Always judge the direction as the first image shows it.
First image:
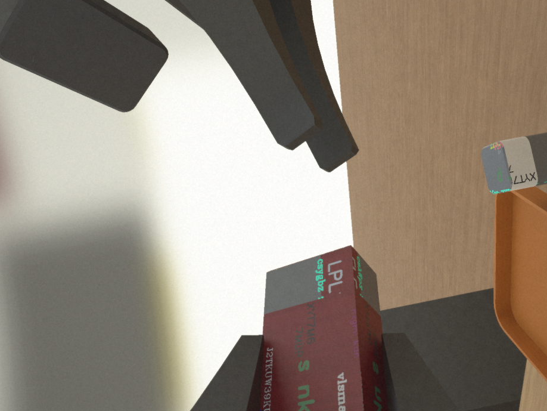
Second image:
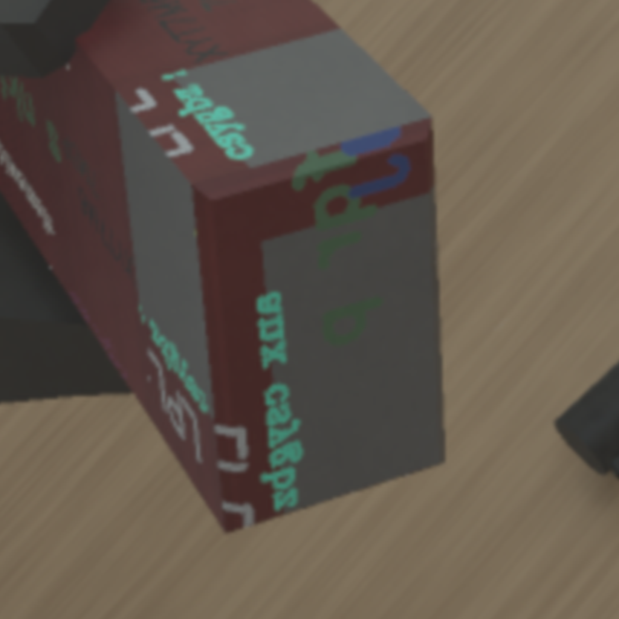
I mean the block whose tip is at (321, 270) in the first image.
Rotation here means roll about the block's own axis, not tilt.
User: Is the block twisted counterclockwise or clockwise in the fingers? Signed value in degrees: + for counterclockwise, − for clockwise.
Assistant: 27
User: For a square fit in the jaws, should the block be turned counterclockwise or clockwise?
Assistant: Clockwise
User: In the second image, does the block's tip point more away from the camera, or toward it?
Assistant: Toward
